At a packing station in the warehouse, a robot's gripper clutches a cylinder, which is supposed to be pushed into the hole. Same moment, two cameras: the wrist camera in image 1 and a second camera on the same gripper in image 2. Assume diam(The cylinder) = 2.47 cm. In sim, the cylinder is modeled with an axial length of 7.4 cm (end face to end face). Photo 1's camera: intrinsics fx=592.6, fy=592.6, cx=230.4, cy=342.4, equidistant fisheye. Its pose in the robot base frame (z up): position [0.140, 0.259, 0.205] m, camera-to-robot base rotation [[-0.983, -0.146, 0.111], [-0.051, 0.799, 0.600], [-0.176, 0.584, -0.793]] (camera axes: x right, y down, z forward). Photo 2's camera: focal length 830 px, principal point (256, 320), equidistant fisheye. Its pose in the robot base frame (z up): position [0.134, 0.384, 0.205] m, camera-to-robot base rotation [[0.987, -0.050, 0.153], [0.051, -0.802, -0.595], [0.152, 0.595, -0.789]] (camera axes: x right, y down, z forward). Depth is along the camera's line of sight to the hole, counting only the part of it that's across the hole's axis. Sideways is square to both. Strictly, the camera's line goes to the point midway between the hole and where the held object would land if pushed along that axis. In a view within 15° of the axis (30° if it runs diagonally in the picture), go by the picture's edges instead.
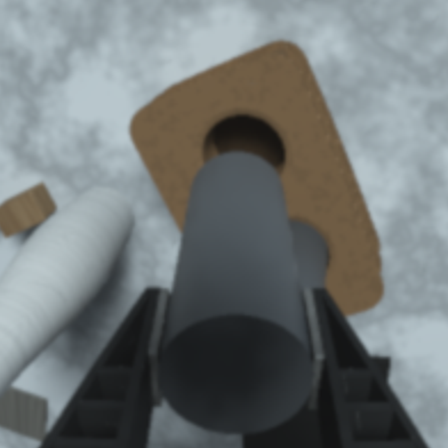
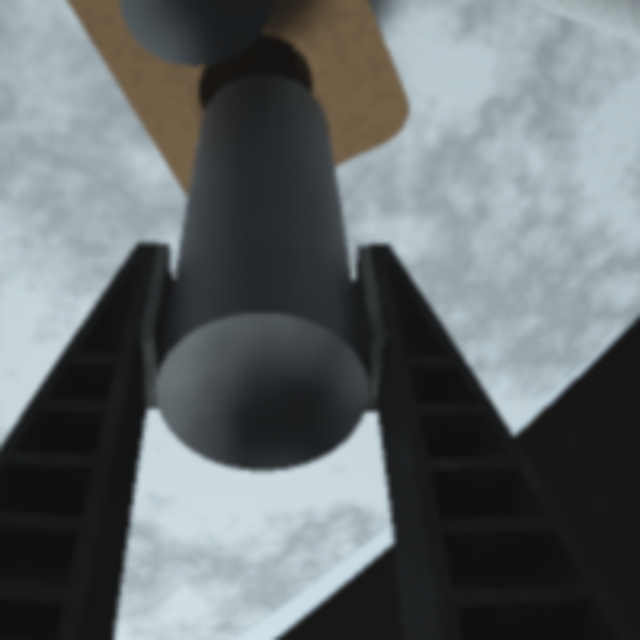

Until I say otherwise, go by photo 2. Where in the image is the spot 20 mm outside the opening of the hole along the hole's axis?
(272, 125)

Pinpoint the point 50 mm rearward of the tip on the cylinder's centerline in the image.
(263, 281)

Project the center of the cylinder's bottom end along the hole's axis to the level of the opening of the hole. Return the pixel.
(243, 83)

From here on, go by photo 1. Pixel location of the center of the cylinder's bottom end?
(237, 196)

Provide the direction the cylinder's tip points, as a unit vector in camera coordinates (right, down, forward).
[0.01, -0.60, 0.80]

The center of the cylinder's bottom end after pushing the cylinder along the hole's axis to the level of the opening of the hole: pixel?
(252, 162)

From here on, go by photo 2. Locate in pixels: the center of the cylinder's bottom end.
(264, 134)

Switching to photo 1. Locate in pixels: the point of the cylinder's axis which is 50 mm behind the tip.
(236, 297)

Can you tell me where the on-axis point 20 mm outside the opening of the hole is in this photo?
(231, 177)

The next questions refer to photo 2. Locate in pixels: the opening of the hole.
(256, 90)

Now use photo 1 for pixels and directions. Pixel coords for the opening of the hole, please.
(243, 155)

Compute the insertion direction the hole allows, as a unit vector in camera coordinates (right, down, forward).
[0.18, -0.58, 0.79]

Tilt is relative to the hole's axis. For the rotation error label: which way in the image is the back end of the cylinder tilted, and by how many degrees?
Right, 9°
